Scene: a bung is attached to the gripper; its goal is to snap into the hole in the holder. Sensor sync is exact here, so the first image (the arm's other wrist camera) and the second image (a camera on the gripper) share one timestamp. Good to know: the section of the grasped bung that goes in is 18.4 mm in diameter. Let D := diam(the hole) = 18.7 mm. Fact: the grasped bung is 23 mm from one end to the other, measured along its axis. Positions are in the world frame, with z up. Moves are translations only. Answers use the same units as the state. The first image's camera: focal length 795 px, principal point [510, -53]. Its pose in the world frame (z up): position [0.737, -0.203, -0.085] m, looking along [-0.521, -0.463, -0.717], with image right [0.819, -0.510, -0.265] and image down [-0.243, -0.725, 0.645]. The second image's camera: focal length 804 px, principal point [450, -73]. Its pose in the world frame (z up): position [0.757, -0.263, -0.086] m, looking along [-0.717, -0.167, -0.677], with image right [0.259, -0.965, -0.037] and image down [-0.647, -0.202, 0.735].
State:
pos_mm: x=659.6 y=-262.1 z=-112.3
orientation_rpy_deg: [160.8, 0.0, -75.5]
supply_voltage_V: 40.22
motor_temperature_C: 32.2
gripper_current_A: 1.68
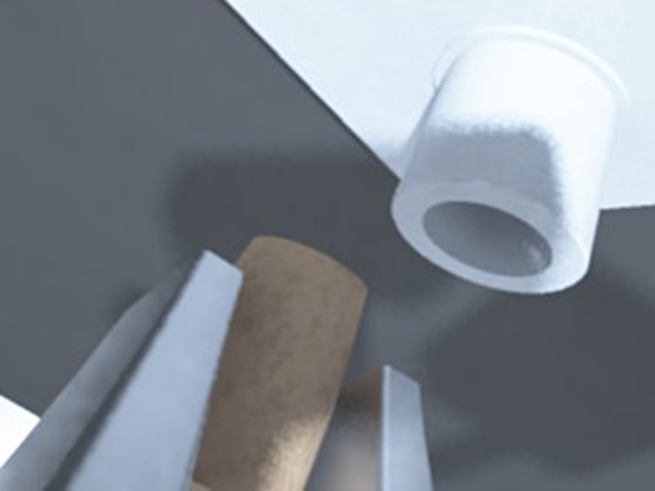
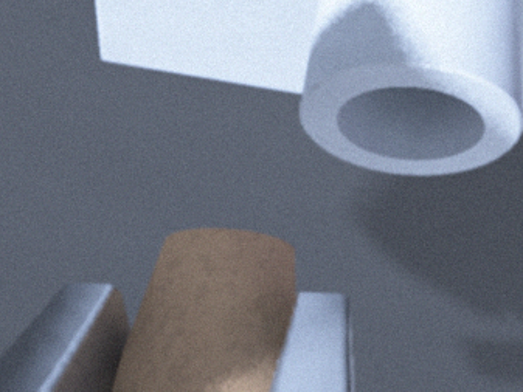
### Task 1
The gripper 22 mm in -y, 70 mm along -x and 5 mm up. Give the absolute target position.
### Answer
x=589.6 y=-284.1 z=-107.3
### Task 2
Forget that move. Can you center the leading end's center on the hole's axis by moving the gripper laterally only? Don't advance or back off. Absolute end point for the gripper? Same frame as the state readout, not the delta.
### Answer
x=668.5 y=-280.7 z=-112.3
